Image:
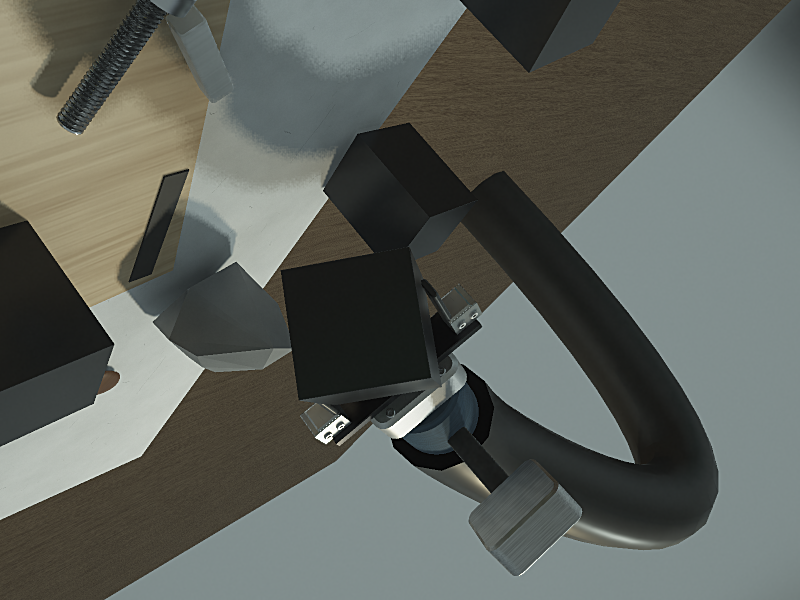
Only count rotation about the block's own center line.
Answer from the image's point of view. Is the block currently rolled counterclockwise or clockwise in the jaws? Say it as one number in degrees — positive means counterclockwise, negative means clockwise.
-30.2
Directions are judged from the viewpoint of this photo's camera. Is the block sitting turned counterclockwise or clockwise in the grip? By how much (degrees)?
30.2 degrees clockwise
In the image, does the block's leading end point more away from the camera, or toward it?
toward
